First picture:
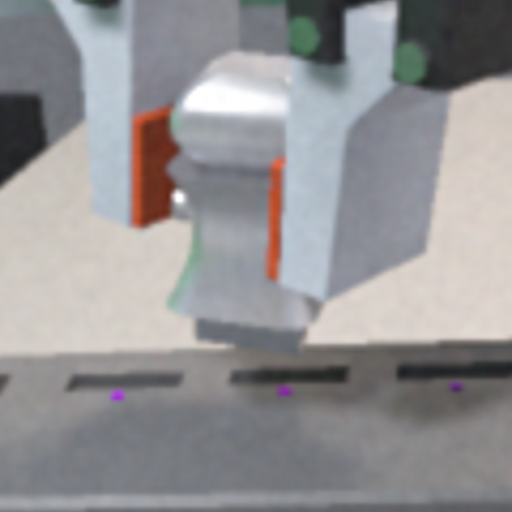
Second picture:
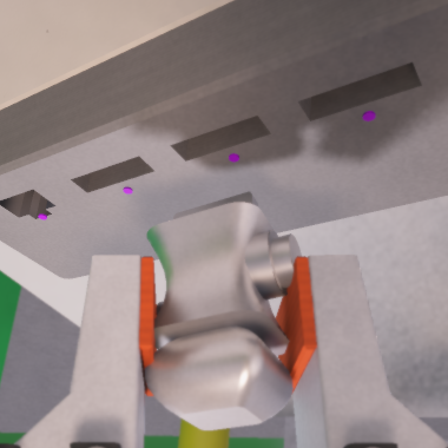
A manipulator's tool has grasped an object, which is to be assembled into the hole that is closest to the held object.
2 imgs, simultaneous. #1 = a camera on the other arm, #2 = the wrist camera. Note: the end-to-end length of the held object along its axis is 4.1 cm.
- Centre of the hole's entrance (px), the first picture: [288, 375]
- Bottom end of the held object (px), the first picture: [249, 343]
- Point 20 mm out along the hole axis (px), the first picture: [277, 250]
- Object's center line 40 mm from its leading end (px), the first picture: [258, 72]
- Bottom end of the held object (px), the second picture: [214, 206]
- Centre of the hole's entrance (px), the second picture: [219, 139]
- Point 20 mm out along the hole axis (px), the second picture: [209, 236]
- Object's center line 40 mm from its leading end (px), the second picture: [221, 413]
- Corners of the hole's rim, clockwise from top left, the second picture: [170, 145], [257, 115], [271, 133], [185, 161]
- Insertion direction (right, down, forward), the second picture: [0.12, -0.93, 0.36]
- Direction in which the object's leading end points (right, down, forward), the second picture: [0.01, -0.91, 0.42]
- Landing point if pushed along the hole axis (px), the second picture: [218, 167]
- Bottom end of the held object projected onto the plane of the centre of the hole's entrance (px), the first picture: [255, 398]
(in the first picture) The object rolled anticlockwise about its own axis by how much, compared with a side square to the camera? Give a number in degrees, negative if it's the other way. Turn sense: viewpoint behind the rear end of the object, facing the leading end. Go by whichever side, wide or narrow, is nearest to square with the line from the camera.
-13
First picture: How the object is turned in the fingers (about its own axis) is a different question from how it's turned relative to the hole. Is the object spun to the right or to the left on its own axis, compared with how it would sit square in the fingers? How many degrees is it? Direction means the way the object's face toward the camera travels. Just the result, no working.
Right, 27°
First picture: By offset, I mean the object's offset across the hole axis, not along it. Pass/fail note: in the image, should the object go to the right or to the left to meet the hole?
To the right
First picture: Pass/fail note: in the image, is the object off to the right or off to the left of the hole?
Off to the left
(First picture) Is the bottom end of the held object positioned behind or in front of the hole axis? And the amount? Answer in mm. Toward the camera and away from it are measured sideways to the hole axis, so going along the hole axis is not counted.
In front, 6.3 mm
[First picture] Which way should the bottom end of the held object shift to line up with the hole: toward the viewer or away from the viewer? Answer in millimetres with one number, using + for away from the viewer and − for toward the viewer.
6.3
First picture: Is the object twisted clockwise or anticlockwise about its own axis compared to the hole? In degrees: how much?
Clockwise, 7°
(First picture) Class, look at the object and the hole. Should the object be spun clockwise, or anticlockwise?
anticlockwise
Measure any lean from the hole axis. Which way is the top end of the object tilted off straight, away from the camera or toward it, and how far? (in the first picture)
Toward the camera, 2 degrees
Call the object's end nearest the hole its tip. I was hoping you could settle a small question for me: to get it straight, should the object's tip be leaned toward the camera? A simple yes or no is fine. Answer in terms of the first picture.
Yes
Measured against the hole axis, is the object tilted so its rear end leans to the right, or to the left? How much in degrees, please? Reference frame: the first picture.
Right, 7°
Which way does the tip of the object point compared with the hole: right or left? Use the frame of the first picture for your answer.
Left
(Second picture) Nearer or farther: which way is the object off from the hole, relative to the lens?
Farther
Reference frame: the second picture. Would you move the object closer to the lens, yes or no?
Yes
